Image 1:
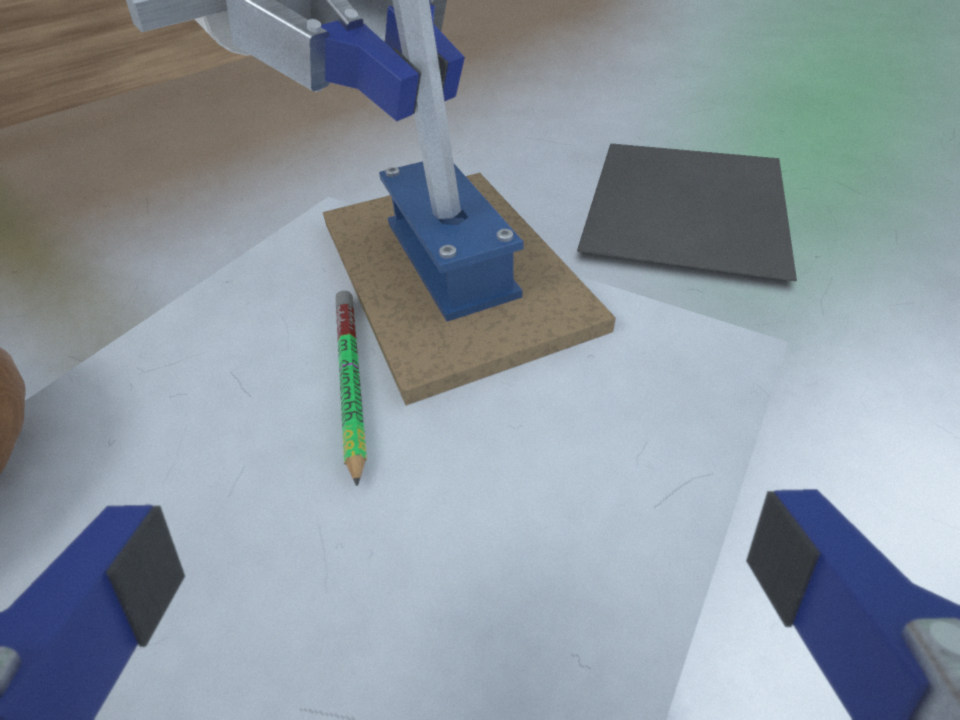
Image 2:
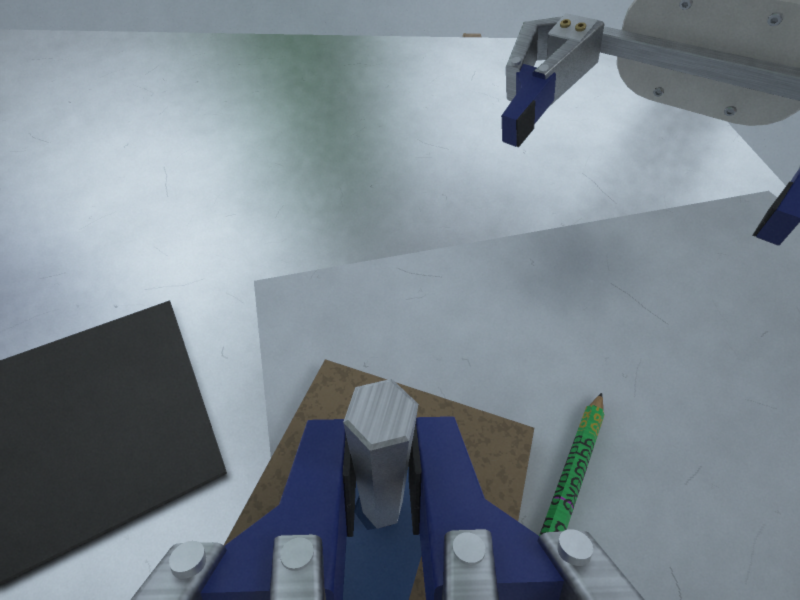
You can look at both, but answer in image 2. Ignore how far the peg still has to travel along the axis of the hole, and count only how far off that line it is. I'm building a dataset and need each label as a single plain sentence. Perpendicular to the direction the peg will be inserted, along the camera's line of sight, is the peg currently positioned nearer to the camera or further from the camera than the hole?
It is positioned nearer to the camera.

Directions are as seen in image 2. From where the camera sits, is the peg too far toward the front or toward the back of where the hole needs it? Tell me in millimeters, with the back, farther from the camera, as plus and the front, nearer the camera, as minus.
-0.9 mm

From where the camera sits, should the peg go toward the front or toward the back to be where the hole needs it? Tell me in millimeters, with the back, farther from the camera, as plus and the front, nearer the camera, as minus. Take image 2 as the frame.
+0.9 mm

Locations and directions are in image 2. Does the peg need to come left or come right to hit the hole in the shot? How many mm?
Left, 2.0 mm

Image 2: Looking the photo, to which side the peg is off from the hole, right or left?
Right

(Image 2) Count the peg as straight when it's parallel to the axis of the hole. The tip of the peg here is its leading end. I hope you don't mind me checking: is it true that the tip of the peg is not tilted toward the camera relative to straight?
Yes

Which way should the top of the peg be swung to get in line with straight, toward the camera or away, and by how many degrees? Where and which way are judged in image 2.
Away from the camera, 6°

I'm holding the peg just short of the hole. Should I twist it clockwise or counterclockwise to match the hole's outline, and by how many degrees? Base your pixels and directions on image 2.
Clockwise, 5 degrees.

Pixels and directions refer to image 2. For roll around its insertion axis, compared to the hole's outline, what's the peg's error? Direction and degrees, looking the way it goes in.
Counterclockwise 5°

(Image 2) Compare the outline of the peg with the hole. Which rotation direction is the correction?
Clockwise
